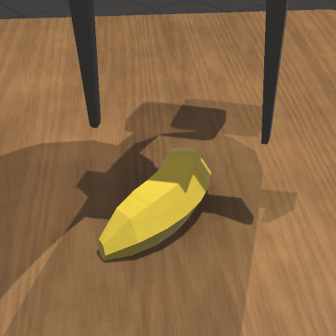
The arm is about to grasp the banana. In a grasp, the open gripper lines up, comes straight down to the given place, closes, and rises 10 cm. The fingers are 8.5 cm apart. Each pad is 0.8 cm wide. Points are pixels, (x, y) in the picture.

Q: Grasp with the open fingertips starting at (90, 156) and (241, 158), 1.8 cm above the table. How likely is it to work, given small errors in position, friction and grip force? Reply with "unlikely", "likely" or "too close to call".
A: too close to call
